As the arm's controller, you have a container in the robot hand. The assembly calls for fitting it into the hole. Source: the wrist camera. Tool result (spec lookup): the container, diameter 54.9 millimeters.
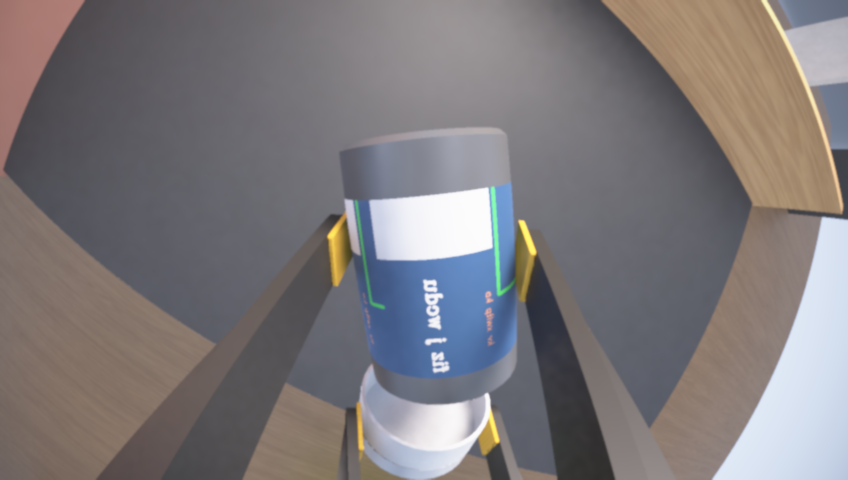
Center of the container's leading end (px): [445, 364]
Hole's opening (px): [427, 393]
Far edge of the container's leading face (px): [459, 333]
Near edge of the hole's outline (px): [407, 442]
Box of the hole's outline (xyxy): [365, 349, 486, 447]
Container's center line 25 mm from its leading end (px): [439, 306]
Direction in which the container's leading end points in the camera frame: [0.10, 0.97, 0.22]
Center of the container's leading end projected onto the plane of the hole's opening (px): [429, 404]
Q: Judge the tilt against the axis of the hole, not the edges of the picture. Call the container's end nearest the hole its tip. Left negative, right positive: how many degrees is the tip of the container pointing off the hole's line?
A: 21°
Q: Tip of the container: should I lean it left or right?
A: Left.
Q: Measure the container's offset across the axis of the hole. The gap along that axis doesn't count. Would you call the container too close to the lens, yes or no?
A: Yes
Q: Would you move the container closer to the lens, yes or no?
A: No
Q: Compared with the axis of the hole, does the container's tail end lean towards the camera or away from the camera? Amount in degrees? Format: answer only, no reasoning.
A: 11° away
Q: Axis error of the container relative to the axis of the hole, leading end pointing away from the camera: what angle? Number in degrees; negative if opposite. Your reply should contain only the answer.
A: -11
